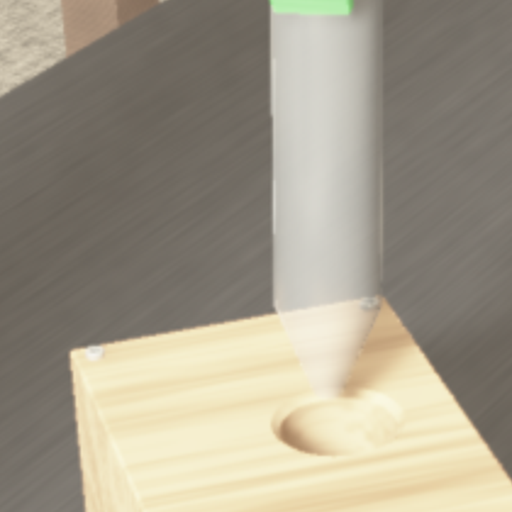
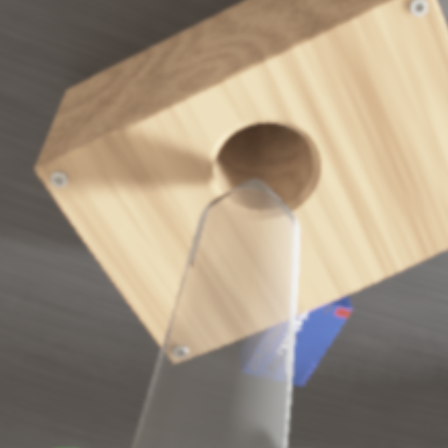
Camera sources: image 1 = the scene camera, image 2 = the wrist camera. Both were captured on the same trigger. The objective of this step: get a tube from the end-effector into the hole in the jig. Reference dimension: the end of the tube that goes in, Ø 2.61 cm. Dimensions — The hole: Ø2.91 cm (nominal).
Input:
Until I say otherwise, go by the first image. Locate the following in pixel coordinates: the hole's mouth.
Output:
(338, 421)

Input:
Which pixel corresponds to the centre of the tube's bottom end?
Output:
(328, 394)

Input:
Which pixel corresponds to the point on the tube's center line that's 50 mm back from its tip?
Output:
(327, 199)

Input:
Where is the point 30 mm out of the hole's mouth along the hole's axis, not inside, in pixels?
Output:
(333, 313)

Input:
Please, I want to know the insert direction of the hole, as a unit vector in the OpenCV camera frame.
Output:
[0.06, 0.88, 0.47]

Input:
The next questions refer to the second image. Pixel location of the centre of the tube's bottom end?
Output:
(255, 189)

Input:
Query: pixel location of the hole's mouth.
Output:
(264, 170)

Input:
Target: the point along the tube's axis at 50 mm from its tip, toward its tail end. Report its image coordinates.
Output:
(237, 298)

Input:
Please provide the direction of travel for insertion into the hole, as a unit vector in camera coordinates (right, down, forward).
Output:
[0.00, -0.36, 0.93]

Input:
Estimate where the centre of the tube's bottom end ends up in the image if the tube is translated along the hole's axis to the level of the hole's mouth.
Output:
(253, 179)

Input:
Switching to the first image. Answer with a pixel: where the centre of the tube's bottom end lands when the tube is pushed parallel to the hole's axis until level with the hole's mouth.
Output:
(329, 413)

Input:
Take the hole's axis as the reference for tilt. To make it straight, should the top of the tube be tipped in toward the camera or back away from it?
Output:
It should be tipped 9 degrees in toward the camera.

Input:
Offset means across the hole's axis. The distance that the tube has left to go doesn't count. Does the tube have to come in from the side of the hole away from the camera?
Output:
Yes

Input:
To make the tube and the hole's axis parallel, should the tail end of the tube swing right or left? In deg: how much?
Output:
left, 2 degrees

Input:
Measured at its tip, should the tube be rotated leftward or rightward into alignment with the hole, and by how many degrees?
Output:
Rightward, 2°
